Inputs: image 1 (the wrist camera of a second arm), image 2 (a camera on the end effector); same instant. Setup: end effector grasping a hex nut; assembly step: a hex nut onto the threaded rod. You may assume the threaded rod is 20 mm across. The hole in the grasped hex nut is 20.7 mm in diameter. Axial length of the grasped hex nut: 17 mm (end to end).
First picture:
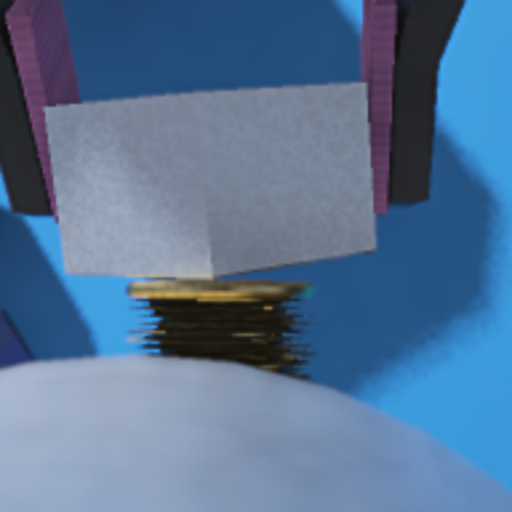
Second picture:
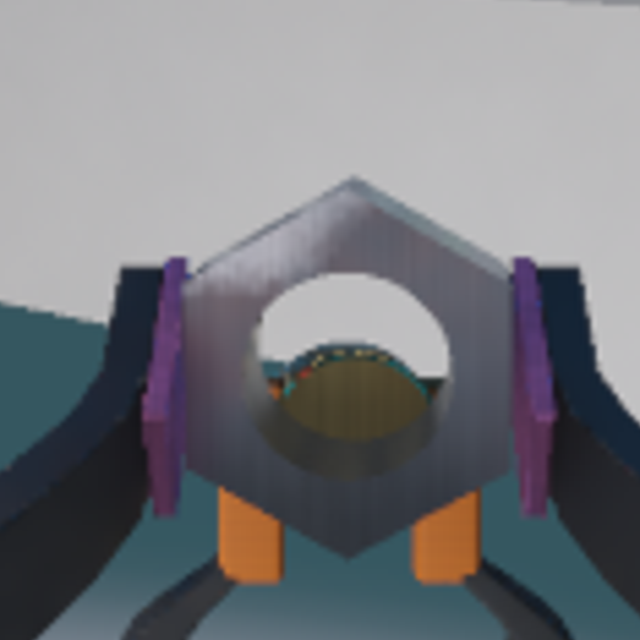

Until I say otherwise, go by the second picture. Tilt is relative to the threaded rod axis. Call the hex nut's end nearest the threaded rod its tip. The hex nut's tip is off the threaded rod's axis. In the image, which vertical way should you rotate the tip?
Down

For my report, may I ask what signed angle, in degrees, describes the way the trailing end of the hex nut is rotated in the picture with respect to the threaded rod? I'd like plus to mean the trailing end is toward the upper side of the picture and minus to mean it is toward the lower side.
-11.1°

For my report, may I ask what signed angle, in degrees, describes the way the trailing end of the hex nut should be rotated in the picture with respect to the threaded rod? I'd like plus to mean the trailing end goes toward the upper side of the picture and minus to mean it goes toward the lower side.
+11.1°

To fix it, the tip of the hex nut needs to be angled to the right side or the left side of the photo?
It needs to be angled to the left side.

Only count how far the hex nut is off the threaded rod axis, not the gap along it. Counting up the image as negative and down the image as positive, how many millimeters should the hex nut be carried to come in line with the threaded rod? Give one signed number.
+10.3 mm

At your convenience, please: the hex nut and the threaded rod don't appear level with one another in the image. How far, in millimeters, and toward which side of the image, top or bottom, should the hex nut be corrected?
Toward the bottom, 10.3 mm

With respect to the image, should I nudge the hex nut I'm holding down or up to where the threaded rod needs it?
down
